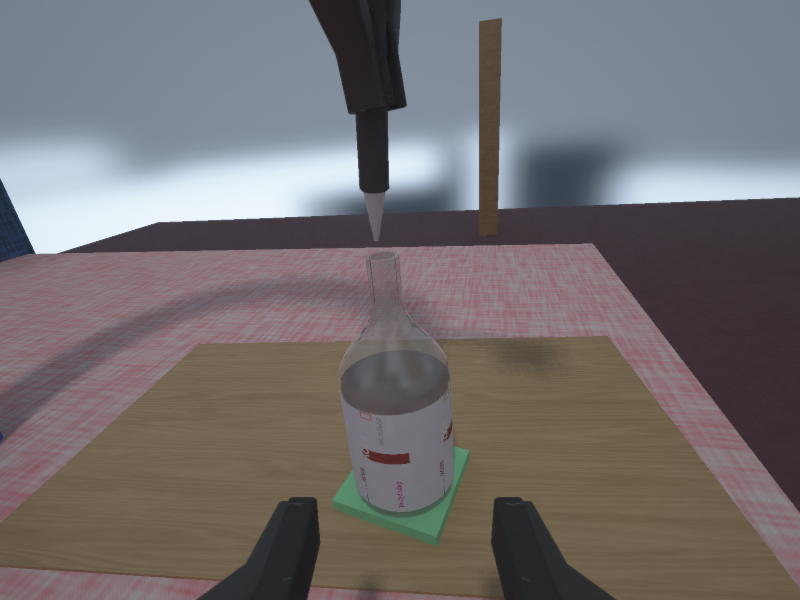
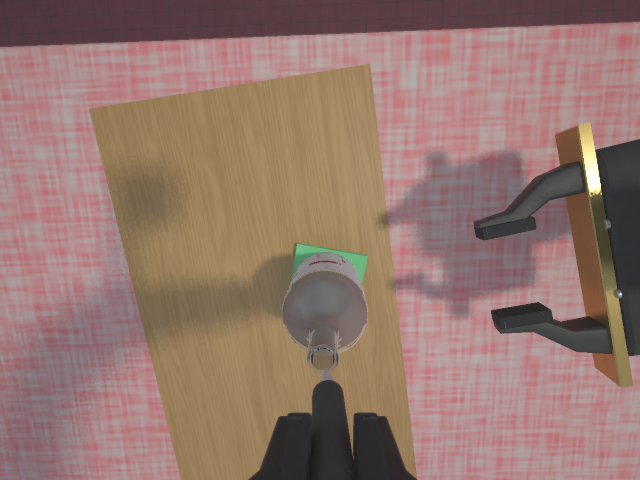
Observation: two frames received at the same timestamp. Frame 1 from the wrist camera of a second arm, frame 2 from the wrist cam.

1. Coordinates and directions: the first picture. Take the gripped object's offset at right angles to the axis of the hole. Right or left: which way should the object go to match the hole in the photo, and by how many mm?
Right, 1.7 mm

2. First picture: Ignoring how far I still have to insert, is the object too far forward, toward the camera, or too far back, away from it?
It's too far forward.

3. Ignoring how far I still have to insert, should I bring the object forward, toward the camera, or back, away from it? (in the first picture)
I should bring it back.

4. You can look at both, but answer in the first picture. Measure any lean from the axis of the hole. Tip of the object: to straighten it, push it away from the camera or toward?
Toward

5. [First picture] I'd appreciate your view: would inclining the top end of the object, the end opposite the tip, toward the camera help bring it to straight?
No

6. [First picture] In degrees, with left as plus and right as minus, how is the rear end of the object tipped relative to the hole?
-4°

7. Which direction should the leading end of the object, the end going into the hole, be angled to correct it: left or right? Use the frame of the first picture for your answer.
right

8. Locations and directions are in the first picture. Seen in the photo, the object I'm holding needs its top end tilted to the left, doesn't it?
Yes
